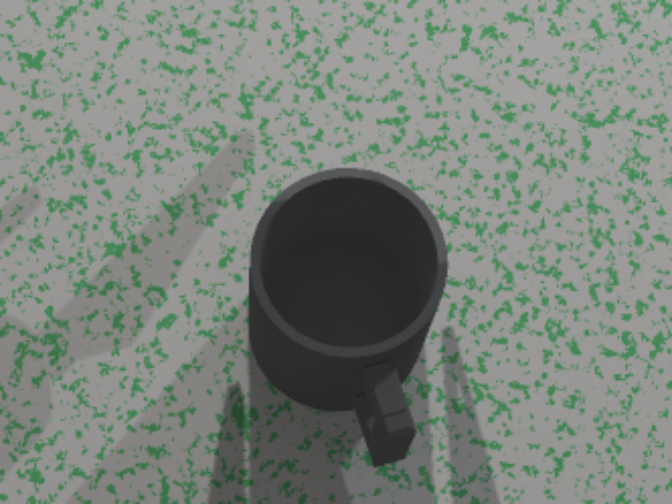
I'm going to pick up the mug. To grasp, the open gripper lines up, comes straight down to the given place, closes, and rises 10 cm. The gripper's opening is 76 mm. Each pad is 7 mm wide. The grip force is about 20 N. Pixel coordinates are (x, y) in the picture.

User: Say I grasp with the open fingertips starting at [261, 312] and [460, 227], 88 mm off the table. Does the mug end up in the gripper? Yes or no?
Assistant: No
